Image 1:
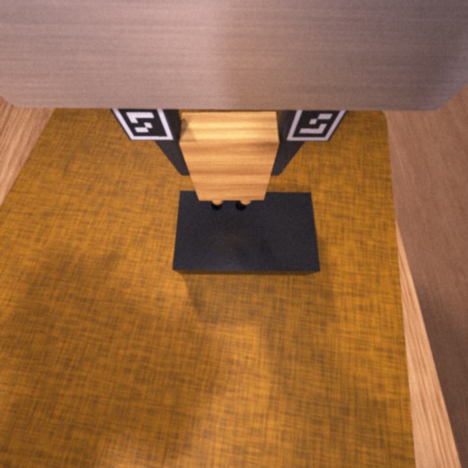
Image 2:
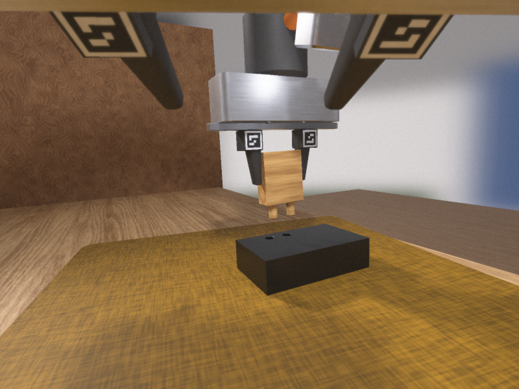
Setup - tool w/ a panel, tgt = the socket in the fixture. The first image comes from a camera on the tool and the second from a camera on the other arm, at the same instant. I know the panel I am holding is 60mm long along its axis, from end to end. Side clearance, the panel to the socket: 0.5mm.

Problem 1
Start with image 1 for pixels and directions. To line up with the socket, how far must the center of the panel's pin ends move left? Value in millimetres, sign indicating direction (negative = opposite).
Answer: 2.0

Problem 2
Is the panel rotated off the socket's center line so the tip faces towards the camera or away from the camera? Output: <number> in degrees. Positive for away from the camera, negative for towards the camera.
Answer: -1.1

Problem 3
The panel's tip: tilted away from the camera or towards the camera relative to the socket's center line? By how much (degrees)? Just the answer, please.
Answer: towards, 1.1°

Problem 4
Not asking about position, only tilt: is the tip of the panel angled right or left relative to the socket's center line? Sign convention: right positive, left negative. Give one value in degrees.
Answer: 1.2

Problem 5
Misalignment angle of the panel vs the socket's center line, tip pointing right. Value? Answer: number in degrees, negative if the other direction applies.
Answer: 1.2

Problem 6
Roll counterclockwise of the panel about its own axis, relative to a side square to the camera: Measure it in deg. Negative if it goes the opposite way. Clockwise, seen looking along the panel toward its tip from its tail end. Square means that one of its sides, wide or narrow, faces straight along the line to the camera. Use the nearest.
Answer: -1.5

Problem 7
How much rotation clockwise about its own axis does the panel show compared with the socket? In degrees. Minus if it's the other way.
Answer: -0.9

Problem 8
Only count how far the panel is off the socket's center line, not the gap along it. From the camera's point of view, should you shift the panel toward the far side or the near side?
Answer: The far side

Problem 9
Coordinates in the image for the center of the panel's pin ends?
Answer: (231, 199)

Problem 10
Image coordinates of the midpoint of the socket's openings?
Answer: (228, 205)

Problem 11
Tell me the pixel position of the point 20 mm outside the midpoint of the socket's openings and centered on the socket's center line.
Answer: (228, 192)

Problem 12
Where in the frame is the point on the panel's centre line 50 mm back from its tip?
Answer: (229, 145)

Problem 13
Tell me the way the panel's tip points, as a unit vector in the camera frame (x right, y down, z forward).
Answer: [0.01, 0.32, 0.95]

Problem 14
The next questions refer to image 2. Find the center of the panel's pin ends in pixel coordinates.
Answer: (282, 216)

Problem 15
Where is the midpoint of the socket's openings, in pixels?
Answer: (278, 236)

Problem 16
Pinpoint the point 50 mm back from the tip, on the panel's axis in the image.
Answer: (278, 162)

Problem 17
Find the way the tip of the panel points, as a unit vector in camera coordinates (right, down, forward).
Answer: [0.07, 0.99, 0.14]

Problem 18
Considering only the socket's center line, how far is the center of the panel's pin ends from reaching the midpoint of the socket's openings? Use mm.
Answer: 20.0 mm

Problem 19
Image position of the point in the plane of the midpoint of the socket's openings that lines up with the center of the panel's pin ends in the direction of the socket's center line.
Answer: (283, 237)

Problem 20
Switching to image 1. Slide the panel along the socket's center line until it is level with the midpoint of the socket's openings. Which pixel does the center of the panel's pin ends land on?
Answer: (231, 211)

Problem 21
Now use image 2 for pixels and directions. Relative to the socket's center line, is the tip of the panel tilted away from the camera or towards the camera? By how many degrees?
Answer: towards, 0.3°

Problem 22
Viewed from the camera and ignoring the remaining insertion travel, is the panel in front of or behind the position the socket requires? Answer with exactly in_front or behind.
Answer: in_front

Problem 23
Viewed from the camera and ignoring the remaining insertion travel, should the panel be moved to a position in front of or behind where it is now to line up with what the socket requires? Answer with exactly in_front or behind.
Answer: behind
